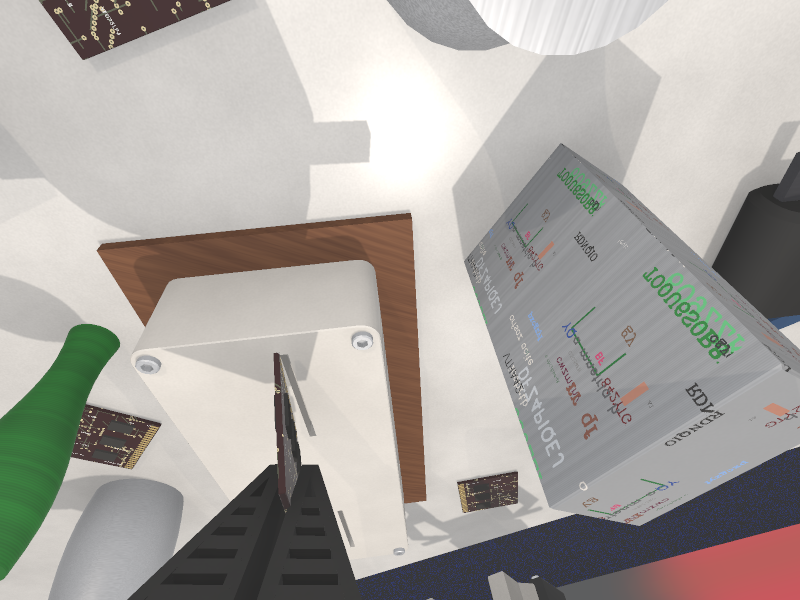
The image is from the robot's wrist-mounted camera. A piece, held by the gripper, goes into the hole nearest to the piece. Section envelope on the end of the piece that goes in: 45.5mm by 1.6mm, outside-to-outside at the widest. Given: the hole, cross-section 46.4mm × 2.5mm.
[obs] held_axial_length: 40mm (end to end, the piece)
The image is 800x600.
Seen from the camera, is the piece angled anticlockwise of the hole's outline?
No
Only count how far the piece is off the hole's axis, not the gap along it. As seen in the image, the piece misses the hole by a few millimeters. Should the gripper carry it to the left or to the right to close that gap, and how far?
To the right, 4 mm
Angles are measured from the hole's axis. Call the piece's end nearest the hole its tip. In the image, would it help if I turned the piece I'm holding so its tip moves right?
Yes
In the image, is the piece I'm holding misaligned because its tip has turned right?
No
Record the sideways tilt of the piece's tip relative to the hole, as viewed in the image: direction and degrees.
Left, 9.0°
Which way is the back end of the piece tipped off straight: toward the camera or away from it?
The back end is tipped away from the camera.
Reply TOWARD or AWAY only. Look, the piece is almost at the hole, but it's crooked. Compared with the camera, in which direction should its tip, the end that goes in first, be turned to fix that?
AWAY
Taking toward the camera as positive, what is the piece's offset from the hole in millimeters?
8 mm
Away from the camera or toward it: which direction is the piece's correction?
Away from the camera.
